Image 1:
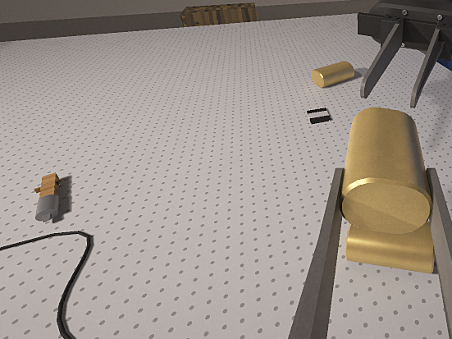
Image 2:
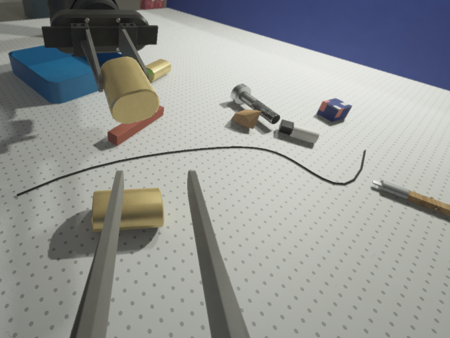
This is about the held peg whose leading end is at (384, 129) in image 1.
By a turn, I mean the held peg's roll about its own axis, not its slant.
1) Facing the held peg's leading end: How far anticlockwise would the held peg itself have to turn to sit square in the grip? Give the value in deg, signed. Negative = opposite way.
-10
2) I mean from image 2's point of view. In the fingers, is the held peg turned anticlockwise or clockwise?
anticlockwise
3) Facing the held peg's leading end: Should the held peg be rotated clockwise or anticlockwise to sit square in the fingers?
clockwise
